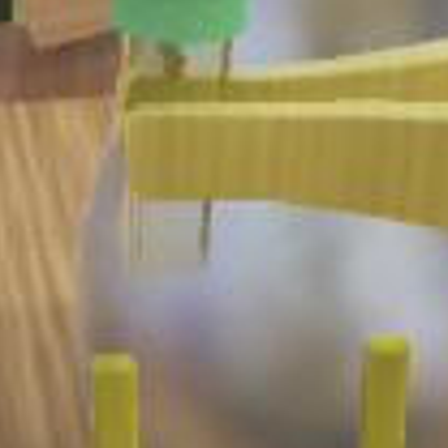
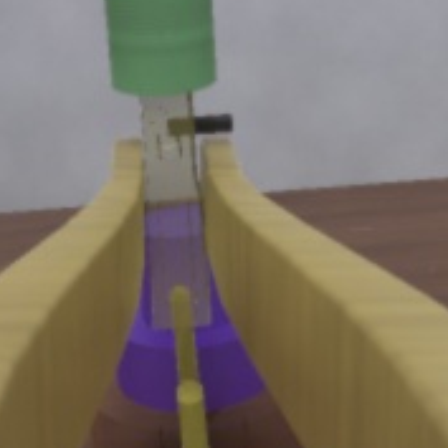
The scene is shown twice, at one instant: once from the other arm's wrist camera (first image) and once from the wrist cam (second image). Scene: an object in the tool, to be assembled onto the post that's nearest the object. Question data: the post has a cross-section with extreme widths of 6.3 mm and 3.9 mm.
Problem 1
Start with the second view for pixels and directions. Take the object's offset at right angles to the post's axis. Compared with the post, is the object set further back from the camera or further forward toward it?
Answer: Further forward
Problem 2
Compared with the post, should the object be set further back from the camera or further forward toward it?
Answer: Further back
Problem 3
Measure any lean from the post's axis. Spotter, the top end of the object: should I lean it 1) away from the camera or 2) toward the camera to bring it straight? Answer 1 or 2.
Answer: 1
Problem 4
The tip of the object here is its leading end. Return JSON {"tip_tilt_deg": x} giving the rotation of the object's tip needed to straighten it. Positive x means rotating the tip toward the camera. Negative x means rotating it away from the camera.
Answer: {"tip_tilt_deg": 5}
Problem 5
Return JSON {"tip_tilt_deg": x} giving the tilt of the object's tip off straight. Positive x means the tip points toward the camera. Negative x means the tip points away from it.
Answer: {"tip_tilt_deg": -5}
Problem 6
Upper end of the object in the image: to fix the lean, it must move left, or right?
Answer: left
